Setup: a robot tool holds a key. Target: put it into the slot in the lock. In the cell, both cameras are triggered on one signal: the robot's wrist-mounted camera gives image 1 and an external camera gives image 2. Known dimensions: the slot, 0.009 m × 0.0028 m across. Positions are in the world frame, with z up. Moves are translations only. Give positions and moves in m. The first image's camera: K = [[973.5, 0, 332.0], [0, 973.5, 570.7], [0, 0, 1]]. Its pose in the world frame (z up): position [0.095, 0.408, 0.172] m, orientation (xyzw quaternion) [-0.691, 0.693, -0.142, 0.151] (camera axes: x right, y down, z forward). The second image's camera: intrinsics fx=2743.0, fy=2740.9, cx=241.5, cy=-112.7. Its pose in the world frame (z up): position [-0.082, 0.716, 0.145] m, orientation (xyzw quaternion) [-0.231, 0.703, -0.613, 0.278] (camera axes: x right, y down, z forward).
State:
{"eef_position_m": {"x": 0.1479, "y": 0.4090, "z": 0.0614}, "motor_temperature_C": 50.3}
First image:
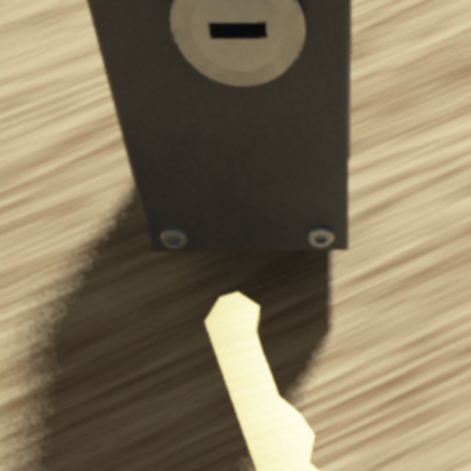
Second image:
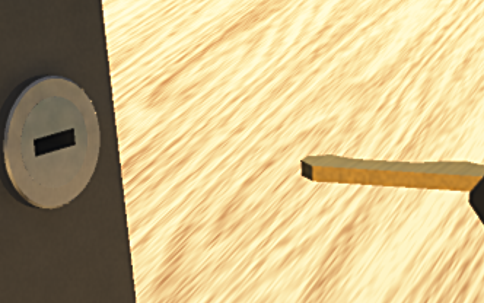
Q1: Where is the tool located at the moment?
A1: {"x": 0.1479, "y": 0.4090, "z": 0.0614}
